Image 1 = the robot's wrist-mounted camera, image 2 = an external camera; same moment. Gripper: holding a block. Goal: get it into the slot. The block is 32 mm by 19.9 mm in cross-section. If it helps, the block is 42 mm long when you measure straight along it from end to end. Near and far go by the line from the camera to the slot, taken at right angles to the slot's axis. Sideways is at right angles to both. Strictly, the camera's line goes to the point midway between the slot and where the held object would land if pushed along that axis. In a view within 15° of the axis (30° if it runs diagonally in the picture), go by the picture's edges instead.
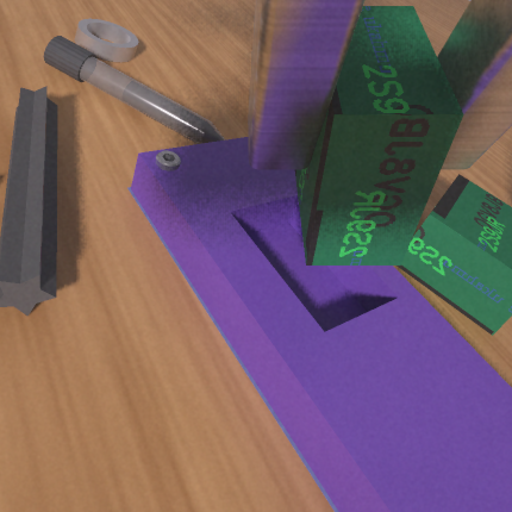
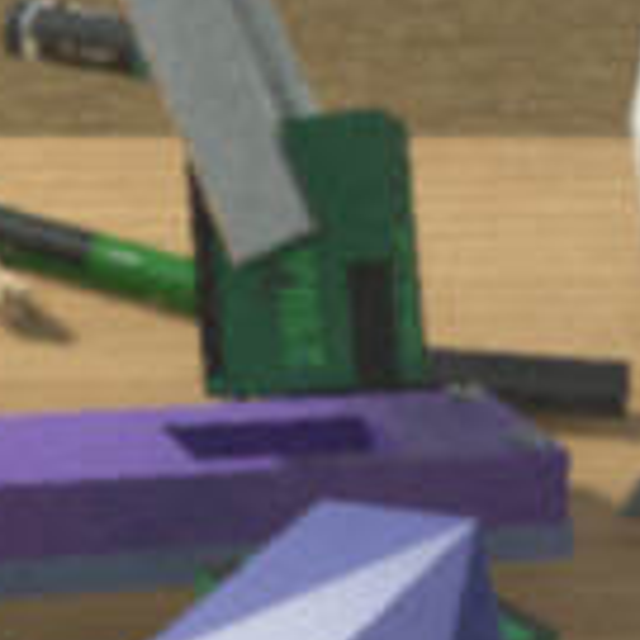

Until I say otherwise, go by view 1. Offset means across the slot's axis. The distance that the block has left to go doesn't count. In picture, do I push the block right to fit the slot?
No

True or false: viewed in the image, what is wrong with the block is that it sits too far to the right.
True

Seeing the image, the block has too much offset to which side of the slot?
The right

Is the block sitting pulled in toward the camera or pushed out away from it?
Pushed out away from the camera, 8.8 mm.

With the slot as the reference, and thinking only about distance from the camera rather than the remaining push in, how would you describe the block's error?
Further from the camera than the target

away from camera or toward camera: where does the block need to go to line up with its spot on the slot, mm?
toward camera, 8.8 mm

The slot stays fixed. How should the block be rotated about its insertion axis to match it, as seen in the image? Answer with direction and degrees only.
counterclockwise 32 degrees

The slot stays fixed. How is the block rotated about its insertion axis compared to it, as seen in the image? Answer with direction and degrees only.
clockwise 32 degrees

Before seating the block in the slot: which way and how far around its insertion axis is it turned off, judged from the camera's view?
clockwise 32°

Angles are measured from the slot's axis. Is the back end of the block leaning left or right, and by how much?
Left, 9°

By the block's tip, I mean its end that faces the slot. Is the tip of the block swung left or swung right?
It's swung right.

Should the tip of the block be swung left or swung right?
It should be swung left.

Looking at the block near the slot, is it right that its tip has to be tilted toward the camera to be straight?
Yes
